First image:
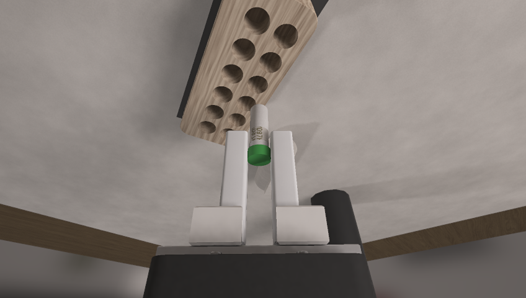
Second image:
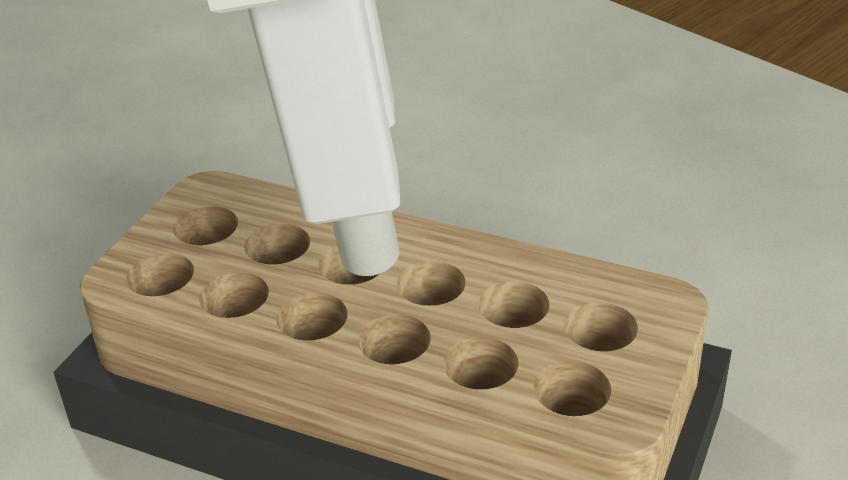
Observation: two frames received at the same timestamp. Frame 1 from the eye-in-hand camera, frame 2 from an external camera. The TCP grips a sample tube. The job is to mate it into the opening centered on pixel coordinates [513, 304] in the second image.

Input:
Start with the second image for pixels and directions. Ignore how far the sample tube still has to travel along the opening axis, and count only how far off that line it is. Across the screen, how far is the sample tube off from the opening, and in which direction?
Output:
29 mm to the left
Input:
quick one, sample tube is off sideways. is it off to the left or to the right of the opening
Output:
to the left
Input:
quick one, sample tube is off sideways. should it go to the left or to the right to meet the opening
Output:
to the right
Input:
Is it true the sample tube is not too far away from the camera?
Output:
Yes
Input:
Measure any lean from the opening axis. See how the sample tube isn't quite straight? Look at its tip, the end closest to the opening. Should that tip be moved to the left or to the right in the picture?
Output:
Left
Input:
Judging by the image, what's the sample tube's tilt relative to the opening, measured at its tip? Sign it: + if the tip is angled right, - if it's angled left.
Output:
6°
